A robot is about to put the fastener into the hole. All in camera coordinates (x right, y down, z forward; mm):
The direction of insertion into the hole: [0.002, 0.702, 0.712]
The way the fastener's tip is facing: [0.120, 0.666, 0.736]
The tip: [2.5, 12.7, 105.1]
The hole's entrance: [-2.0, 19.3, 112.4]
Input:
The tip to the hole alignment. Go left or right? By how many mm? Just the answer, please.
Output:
Left, 4.5 mm

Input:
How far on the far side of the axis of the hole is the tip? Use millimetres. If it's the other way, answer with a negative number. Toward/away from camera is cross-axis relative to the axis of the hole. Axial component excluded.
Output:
-0.4

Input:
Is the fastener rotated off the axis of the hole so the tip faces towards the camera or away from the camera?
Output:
Away

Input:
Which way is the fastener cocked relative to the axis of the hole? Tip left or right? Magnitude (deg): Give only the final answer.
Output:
Right, 6.7 degrees
